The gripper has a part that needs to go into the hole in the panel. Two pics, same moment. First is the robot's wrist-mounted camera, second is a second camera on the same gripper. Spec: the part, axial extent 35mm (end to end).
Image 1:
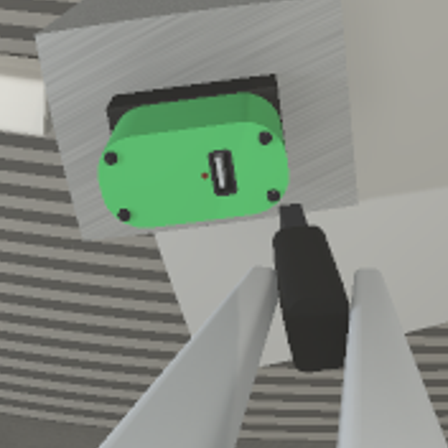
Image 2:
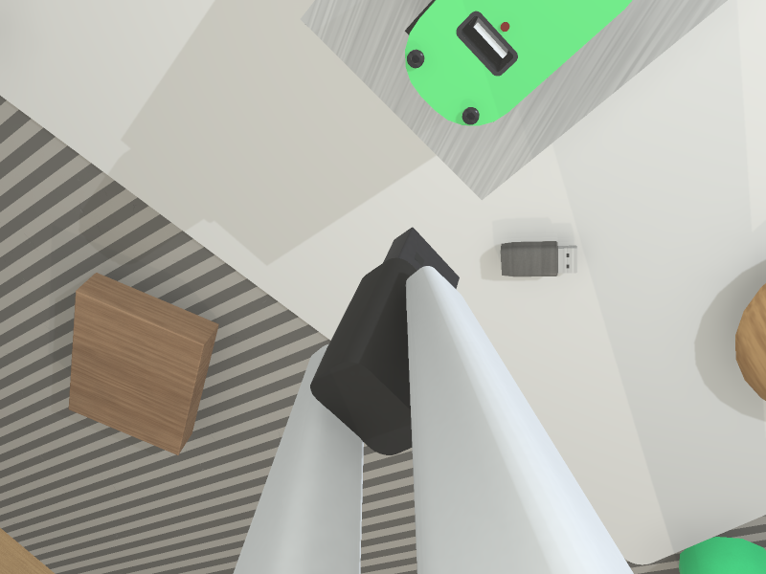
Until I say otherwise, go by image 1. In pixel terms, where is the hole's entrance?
[222, 173]

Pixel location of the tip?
[291, 230]

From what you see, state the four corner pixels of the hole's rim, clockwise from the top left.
[210, 154], [228, 152], [234, 191], [217, 193]

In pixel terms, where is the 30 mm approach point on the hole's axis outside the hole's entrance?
[220, 221]

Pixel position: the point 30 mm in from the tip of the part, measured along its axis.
[315, 316]

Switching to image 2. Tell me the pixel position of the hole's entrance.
[487, 44]

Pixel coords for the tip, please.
[427, 258]

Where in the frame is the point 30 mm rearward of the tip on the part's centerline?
[380, 382]

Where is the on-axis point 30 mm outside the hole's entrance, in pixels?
[472, 82]

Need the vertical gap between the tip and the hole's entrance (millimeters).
60.6 mm

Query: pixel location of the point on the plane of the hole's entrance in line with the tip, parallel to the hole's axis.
[468, 131]

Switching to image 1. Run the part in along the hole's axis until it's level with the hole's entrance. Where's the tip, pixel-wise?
[275, 127]

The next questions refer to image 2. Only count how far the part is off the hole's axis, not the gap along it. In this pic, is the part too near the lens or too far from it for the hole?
Too far

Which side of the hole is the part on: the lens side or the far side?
the far side

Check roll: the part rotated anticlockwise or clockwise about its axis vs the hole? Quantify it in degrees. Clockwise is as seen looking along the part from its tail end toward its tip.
clockwise, 4°

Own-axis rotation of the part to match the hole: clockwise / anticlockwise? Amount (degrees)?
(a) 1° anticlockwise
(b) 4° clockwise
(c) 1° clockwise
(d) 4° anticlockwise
d

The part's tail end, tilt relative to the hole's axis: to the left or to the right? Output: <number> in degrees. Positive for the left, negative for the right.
1

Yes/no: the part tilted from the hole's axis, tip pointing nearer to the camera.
yes

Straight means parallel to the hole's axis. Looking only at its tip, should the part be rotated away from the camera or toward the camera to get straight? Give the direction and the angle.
Away from the camera, 2°

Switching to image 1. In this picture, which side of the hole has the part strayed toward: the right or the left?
It has strayed toward the right.

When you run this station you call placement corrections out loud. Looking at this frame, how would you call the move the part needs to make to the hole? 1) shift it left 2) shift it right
1

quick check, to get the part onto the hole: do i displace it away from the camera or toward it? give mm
away from the camera, 13.5 mm

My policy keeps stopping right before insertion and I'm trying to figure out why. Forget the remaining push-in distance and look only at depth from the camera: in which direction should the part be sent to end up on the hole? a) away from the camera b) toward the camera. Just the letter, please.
a
